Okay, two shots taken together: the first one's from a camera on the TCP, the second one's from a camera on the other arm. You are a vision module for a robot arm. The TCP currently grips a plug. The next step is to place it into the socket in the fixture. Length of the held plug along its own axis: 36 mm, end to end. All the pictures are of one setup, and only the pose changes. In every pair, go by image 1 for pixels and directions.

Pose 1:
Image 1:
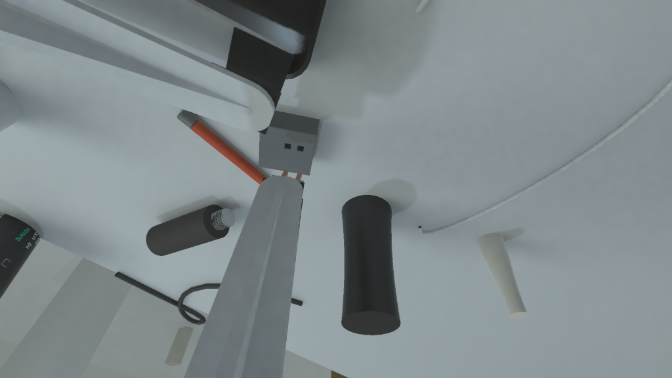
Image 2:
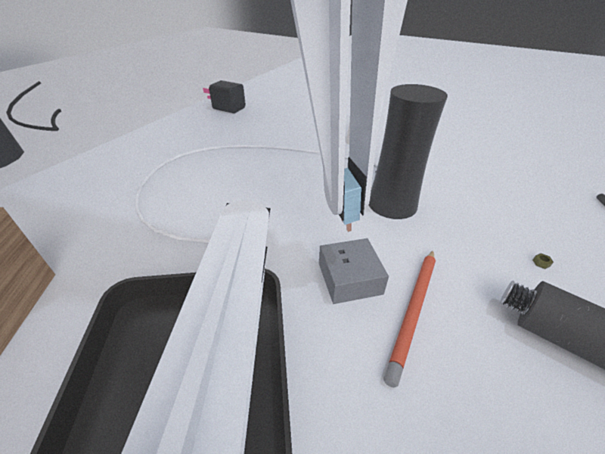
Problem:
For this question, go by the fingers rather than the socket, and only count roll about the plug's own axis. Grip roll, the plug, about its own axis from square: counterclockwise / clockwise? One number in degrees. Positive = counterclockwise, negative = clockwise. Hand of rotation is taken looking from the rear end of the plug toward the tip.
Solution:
0.0

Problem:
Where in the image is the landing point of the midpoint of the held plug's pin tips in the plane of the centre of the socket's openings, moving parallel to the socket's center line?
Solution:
[298, 149]

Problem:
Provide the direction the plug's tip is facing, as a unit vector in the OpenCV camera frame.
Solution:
[0.13, -0.57, 0.81]

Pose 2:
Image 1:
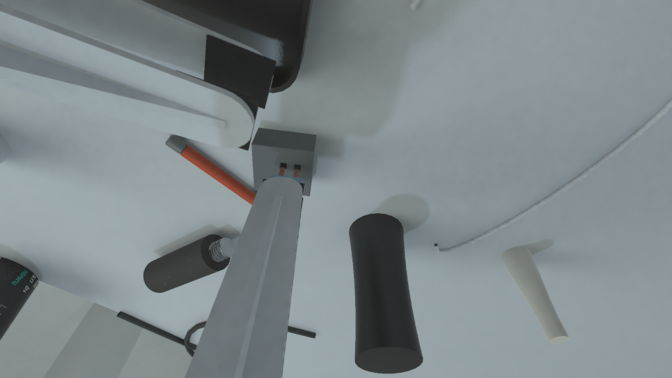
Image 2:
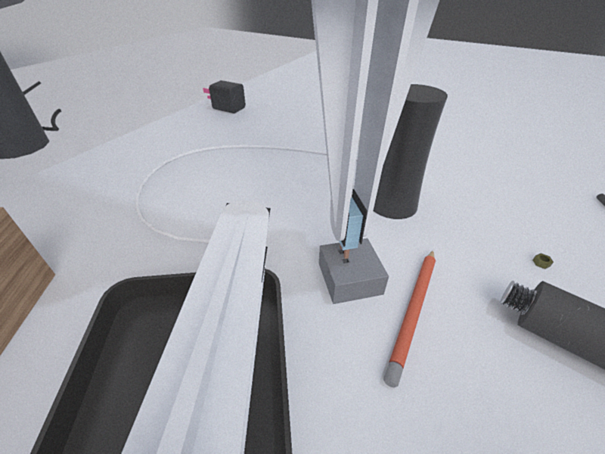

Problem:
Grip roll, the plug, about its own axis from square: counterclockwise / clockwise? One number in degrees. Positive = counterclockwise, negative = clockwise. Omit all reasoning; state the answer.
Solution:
0.0

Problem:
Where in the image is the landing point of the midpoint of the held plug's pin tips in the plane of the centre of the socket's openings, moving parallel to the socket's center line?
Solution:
[290, 166]

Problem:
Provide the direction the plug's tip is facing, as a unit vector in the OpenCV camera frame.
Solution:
[0.03, -0.65, 0.76]
